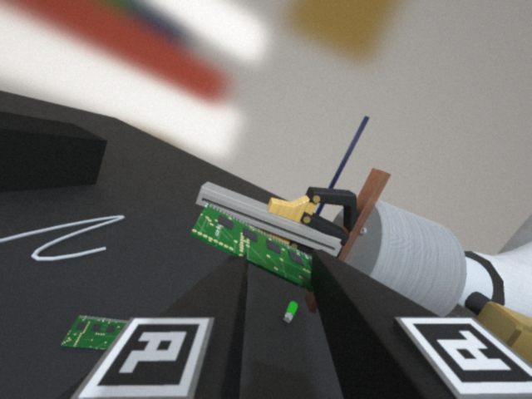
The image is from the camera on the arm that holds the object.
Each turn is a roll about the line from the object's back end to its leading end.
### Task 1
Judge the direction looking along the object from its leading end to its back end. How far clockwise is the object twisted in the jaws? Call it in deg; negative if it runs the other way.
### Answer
-30
